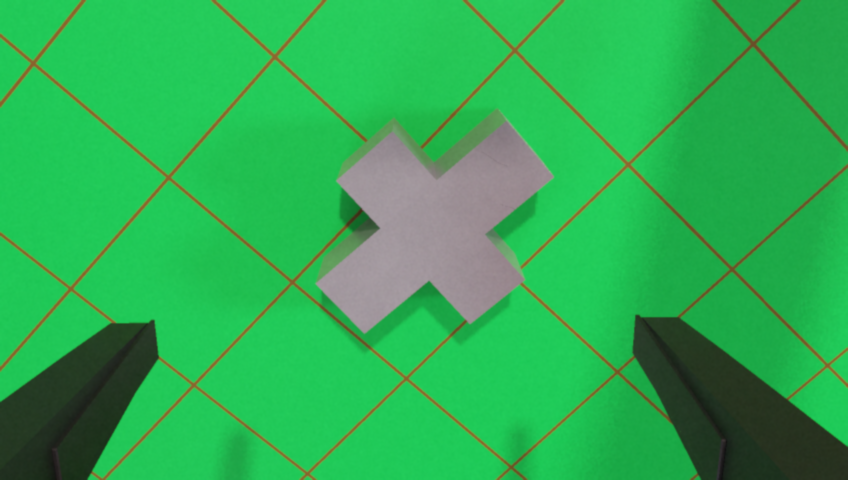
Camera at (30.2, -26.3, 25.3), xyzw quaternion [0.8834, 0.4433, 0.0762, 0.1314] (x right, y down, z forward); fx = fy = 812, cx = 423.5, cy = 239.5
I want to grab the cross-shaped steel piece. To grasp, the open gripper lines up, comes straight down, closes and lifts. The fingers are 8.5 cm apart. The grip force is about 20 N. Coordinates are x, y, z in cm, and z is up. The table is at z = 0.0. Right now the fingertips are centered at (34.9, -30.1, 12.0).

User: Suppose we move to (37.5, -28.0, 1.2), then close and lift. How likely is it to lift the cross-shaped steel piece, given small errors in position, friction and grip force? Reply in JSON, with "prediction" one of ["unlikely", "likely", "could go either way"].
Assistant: {"prediction": "could go either way"}

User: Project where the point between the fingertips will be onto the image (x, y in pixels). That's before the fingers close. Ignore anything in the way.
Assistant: (506, 218)
